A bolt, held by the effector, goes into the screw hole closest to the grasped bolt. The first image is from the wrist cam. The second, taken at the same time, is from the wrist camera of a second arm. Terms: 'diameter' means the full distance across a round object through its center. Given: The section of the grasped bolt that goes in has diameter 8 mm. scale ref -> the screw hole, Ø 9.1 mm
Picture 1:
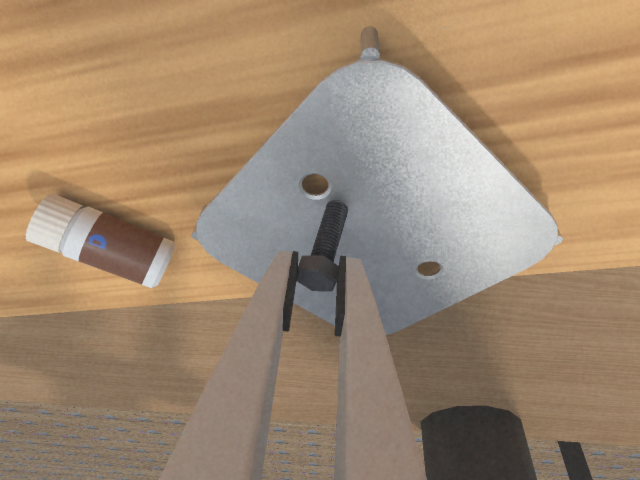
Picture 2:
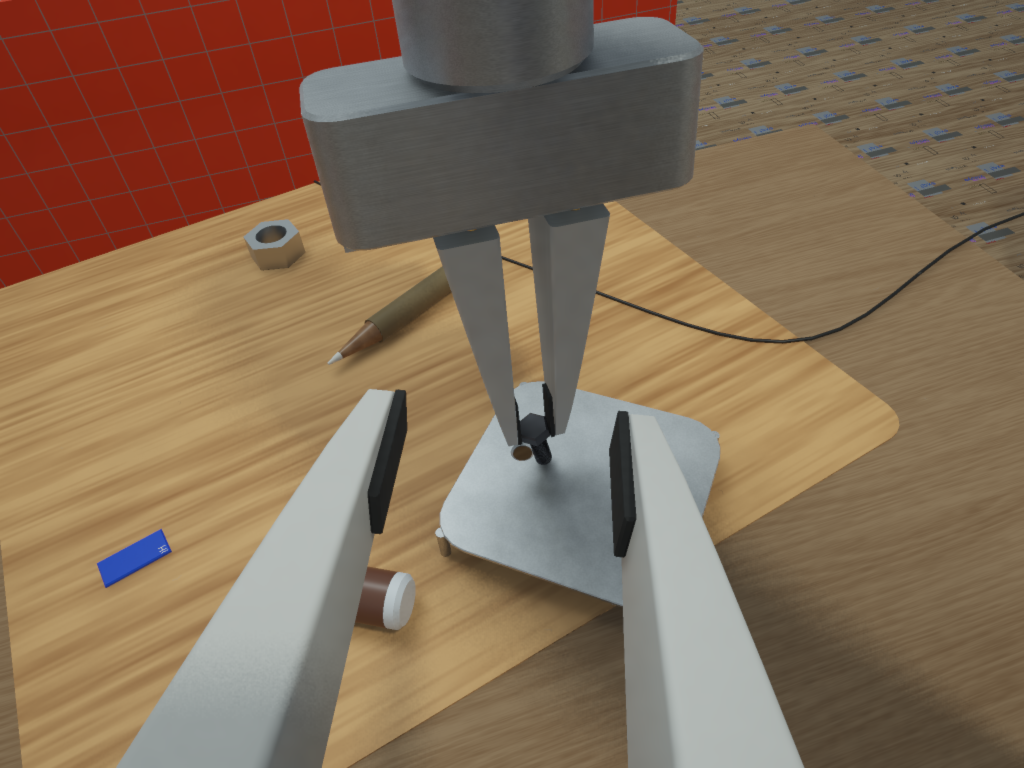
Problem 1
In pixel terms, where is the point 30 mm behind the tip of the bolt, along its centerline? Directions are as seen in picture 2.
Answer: [532, 426]
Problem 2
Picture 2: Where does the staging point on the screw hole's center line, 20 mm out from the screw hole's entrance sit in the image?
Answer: [519, 423]
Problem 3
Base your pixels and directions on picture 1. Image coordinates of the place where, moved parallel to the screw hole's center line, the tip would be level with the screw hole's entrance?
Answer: [337, 205]
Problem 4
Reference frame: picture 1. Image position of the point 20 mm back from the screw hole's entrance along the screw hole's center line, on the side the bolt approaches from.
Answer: [309, 227]
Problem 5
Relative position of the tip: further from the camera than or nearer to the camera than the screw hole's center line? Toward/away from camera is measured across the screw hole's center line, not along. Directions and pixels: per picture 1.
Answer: Further
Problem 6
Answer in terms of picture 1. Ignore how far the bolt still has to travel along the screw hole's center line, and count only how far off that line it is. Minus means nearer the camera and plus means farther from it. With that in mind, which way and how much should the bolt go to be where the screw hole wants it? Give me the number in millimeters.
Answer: -7.2 mm
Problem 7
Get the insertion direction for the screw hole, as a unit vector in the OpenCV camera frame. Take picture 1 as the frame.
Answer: [0.07, -0.72, 0.69]
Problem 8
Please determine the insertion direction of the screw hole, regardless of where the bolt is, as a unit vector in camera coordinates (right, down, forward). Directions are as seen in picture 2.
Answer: [0.07, 0.70, 0.72]
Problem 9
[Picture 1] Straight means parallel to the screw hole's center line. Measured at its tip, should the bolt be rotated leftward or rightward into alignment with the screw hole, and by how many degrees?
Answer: Leftward, 10°
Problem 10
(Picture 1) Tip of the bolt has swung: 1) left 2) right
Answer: 2
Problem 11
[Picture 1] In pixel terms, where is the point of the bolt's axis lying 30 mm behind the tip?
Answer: [315, 279]
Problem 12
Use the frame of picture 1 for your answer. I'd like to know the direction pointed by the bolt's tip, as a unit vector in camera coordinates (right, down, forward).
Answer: [0.25, -0.79, 0.56]
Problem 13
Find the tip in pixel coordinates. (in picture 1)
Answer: [337, 207]
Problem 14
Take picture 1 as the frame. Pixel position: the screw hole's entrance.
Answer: [314, 186]
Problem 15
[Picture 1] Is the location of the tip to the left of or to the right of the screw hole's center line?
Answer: Right
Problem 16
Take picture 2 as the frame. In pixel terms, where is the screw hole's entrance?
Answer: [522, 451]
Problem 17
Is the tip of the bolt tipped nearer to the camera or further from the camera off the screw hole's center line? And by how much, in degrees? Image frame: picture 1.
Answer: Nearer, 10 degrees
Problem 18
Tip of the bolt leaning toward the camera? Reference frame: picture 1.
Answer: Yes
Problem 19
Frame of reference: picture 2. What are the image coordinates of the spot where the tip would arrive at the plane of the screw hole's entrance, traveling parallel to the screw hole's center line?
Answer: [543, 459]
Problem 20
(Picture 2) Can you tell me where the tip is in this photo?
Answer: [543, 457]
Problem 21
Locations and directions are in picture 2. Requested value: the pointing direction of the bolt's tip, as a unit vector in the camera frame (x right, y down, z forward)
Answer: [0.19, 0.52, 0.83]
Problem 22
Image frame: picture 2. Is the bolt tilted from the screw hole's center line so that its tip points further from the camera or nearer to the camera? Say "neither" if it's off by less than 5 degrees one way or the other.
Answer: Further
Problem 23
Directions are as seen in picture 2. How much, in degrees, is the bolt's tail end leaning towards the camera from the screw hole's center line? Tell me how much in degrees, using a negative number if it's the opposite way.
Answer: +11
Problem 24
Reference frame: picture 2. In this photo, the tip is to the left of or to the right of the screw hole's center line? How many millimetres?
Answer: Right, 9.7 mm
